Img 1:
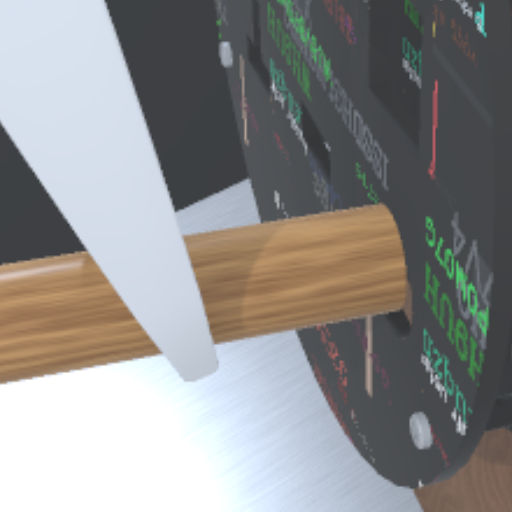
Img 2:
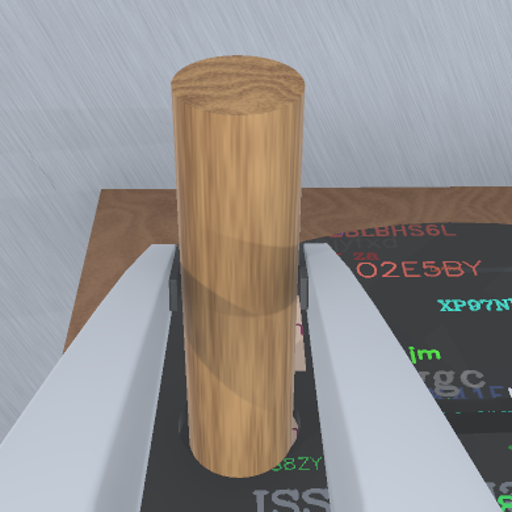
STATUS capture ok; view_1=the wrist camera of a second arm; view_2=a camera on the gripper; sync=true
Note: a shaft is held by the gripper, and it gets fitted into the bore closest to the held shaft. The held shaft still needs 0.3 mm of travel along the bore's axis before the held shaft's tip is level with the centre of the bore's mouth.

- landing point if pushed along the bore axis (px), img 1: (390, 256)

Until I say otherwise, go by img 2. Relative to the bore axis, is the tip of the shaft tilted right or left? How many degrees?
0°

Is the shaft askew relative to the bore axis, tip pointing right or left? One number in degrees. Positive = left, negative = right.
0
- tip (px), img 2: (240, 436)
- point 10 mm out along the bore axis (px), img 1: (330, 287)

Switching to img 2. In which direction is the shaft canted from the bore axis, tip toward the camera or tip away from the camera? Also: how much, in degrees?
away, 1°

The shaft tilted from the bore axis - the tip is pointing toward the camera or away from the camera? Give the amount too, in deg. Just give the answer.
away, 1°
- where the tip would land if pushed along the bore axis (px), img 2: (240, 437)
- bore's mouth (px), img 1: (390, 275)
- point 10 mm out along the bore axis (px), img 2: (239, 378)
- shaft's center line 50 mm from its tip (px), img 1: (63, 313)
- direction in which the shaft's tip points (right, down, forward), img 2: [-0.04, 0.83, 0.55]
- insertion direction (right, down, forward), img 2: [-0.04, 0.85, 0.53]
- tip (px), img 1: (388, 257)
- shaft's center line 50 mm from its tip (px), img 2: (239, 181)

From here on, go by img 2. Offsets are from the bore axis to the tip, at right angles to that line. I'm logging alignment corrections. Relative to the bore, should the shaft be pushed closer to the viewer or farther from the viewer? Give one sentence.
It should be pushed farther from the viewer.

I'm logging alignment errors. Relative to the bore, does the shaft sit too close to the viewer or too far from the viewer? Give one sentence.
It sits too close to the viewer.
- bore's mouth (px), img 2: (239, 422)
